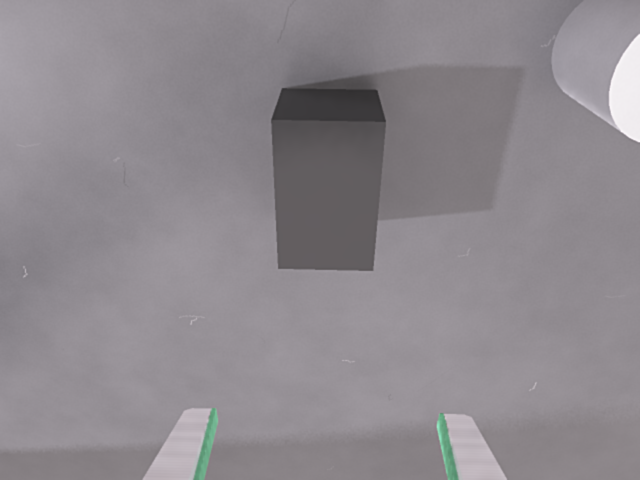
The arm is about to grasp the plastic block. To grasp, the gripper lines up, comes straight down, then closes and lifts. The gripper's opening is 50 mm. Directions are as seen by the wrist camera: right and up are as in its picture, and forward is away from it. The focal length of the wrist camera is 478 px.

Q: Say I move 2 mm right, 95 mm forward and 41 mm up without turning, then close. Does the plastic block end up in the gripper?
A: Yes
